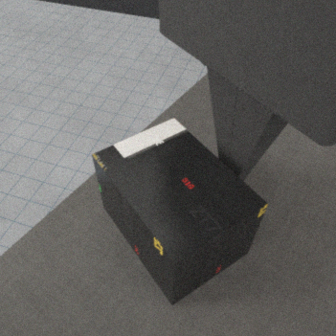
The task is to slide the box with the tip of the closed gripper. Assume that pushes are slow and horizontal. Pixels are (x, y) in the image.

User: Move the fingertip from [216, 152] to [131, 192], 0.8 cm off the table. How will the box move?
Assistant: It slides, and turns counterclockwise by about 40° (seen from above).
